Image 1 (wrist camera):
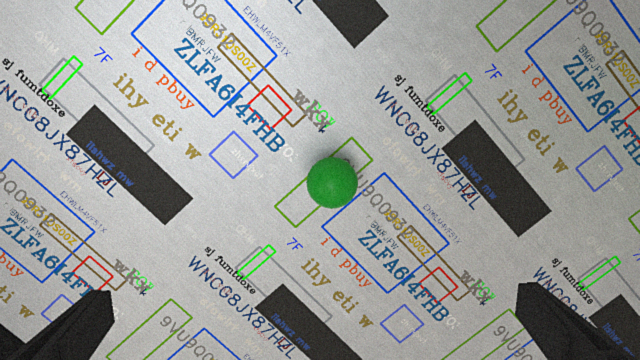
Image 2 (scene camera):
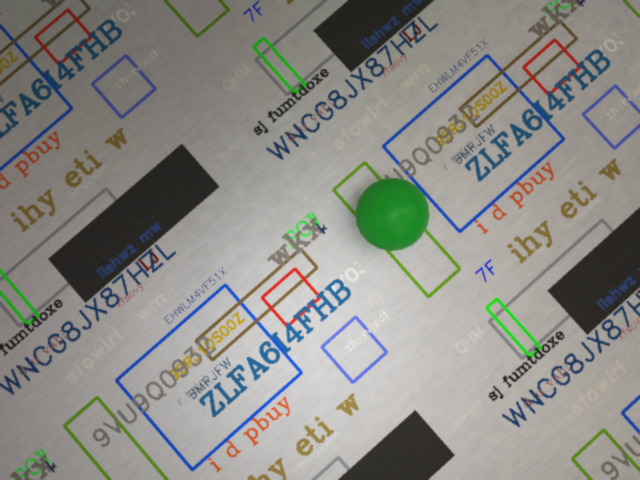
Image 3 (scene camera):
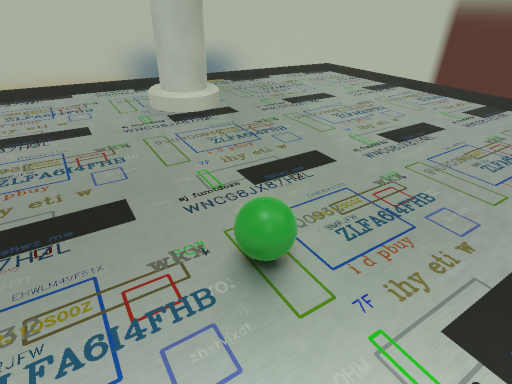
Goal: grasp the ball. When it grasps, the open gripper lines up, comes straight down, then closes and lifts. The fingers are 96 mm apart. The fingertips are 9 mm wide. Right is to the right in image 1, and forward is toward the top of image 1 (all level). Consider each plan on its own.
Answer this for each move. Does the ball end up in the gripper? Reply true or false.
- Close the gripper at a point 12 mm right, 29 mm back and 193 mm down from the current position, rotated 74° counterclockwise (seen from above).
true
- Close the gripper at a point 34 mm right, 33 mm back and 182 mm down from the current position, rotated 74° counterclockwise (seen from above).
false
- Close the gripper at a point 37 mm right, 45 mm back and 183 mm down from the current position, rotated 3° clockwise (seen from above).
false
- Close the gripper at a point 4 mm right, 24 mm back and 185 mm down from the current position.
true
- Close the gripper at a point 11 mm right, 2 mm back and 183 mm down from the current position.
false
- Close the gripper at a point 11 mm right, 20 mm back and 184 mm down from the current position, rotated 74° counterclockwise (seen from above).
true
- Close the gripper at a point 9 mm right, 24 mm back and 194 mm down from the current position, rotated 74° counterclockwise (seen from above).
true
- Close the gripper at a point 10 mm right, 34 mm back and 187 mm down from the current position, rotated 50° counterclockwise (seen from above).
true
